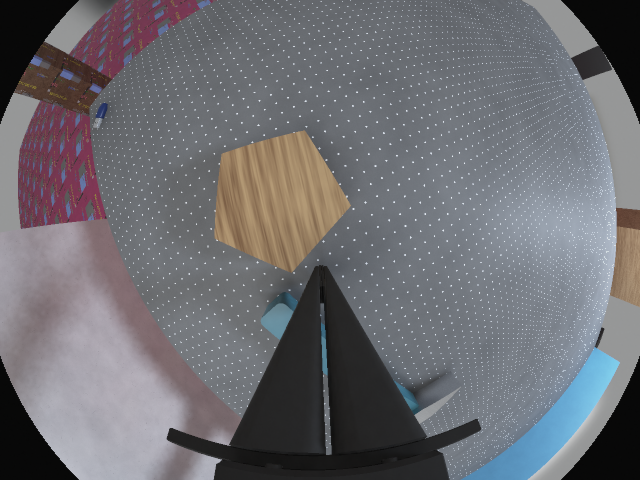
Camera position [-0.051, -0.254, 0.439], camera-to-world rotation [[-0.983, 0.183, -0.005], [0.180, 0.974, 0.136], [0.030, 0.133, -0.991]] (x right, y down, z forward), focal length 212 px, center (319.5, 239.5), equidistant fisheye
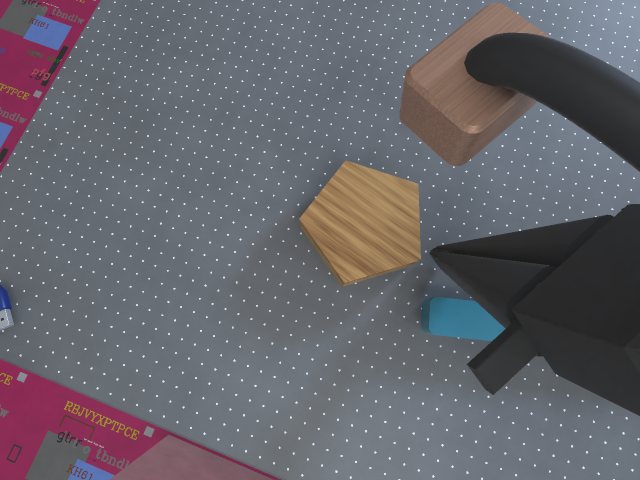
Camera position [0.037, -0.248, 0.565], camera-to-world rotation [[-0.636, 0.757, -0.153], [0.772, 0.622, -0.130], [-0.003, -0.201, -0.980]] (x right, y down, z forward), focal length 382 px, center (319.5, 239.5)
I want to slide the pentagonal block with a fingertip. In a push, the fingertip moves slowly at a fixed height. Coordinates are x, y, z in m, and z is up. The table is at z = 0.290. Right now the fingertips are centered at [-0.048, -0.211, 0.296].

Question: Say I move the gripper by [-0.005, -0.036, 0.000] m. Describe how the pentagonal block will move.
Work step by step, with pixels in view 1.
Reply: The push goes from [320, 273] to [317, 221].
In view 1, it goes mostly up.
The center of mass is at [277, 200].
The push's line passes right of the center of mass.
Pushing up, right of the center of mass, turns it counterclockwise.
Answer: It slides, and turns counterclockwise by about 10° (seen from above).

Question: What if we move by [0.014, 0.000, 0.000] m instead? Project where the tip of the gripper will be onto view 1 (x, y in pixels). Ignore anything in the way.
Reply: [301, 276]

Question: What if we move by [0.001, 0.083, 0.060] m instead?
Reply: [345, 418]

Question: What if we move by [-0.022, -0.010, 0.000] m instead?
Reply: [349, 253]

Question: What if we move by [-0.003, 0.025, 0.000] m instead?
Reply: [330, 304]

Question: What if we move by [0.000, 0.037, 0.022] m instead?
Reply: [332, 334]
